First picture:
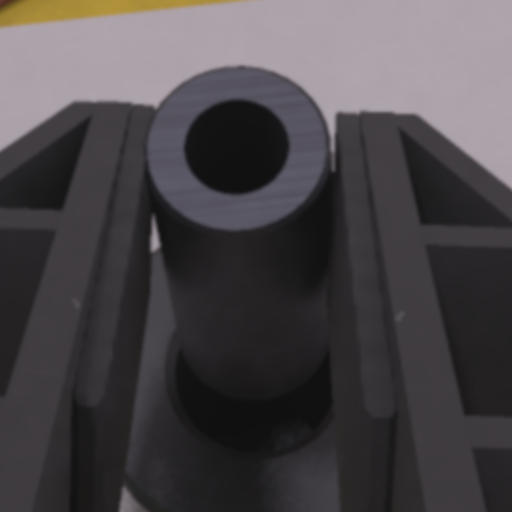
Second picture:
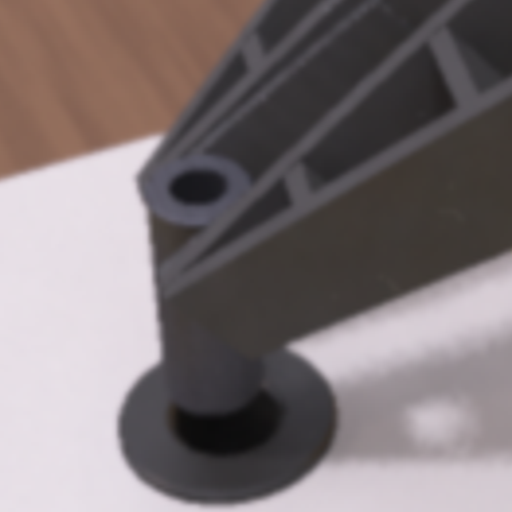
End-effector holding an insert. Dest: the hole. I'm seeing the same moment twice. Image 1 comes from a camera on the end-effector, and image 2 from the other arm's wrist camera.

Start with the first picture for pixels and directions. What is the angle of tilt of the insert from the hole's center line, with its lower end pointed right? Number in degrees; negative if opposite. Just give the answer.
+1
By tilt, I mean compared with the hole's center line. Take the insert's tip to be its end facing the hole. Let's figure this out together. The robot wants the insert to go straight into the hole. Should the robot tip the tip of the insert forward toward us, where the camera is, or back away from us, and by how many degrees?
Forward toward us, 2 degrees.
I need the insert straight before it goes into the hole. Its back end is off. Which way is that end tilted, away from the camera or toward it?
Toward the camera.
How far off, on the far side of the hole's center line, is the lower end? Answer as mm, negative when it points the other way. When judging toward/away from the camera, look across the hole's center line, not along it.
+0.7
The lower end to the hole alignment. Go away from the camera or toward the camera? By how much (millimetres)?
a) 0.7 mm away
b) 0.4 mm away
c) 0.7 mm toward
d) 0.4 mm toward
c
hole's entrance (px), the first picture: [256, 366]
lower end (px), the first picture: [254, 323]
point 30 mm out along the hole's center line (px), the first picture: [237, 128]
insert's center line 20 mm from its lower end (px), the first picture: [239, 178]
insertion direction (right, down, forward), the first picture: [0.04, 0.64, 0.77]
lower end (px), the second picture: [213, 378]
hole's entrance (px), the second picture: [226, 412]
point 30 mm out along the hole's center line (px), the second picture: [194, 174]
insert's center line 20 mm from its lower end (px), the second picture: [200, 218]
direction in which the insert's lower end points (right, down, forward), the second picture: [-0.04, 0.61, 0.79]
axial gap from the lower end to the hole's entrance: 4.9 mm
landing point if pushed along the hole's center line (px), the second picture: [218, 414]
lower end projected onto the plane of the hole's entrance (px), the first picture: [257, 355]
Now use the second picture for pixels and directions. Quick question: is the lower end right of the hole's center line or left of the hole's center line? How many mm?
left, 0.8 mm
